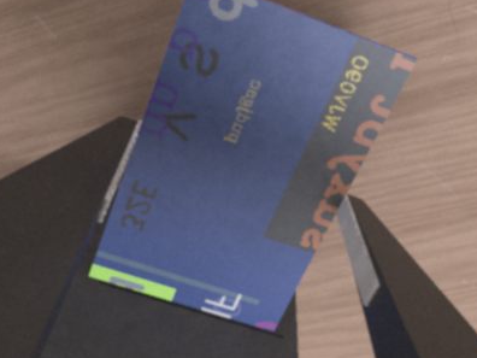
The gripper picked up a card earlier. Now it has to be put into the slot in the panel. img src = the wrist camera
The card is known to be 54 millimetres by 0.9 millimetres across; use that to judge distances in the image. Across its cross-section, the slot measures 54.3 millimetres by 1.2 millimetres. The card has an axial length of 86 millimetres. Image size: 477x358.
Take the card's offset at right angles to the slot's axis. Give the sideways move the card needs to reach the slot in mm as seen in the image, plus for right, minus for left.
+3 mm

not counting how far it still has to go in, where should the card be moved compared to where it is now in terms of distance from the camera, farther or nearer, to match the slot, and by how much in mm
farther, 1 mm

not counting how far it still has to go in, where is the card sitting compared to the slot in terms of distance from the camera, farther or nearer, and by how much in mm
nearer, 1 mm

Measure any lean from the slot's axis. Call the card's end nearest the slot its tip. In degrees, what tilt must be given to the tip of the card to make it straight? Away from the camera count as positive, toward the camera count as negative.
+8°

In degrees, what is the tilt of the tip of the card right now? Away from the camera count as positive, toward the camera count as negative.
-8°

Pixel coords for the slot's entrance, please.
[193, 309]

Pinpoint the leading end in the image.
[183, 303]

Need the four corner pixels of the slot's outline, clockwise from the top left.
[103, 280], [279, 333], [279, 337], [102, 284]

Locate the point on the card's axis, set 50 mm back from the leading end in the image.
[249, 152]

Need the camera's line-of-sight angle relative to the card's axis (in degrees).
50°

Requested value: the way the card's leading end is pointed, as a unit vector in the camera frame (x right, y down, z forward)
[-0.36, 0.86, 0.35]

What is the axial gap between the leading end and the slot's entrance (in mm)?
2 mm

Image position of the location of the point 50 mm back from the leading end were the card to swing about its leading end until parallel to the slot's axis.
[247, 167]

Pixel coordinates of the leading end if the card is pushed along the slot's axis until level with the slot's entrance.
[181, 307]
